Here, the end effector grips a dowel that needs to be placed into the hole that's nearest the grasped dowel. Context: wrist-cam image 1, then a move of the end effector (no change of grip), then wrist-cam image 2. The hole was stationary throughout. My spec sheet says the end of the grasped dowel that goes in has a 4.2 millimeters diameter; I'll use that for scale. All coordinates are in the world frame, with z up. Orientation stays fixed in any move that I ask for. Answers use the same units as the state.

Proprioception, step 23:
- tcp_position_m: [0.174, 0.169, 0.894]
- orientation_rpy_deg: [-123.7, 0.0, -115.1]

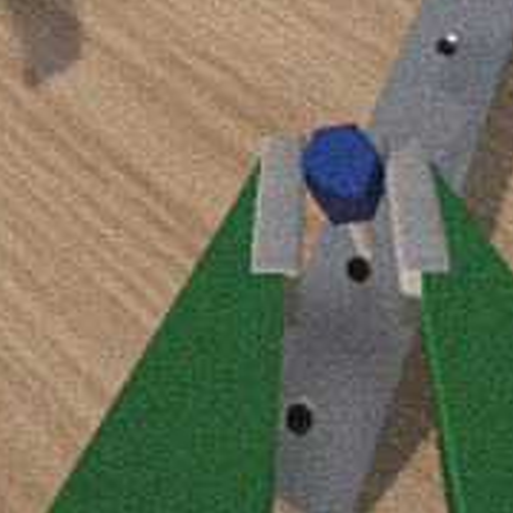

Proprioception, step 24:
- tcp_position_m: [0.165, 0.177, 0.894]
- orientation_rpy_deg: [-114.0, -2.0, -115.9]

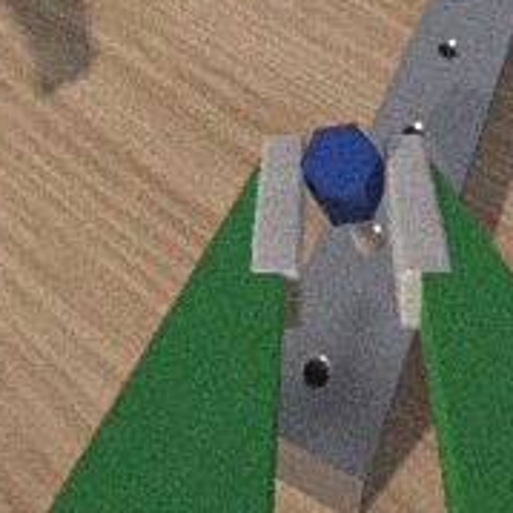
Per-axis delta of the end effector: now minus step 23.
[-0.009, 0.008, 0.000]

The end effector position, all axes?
[0.165, 0.177, 0.894]

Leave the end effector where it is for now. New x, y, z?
[0.165, 0.177, 0.894]
